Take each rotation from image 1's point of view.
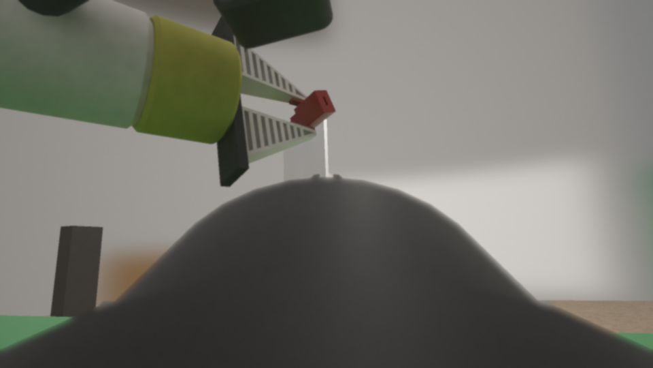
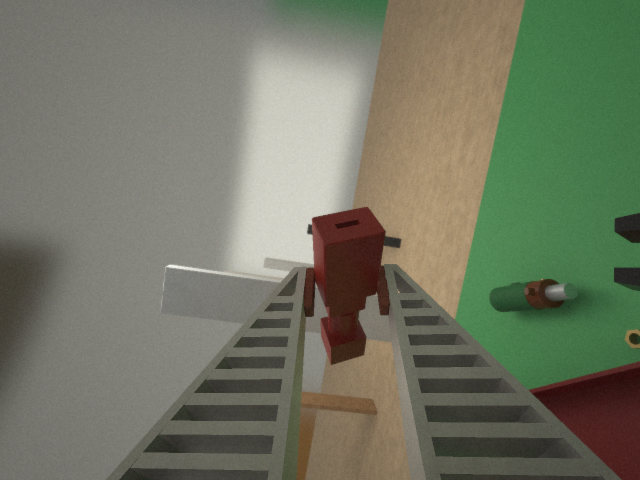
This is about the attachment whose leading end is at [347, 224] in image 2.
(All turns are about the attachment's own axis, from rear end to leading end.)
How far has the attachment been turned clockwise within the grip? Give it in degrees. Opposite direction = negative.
-19
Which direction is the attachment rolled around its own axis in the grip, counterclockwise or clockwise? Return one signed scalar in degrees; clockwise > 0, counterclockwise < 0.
-19
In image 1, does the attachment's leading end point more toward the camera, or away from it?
toward
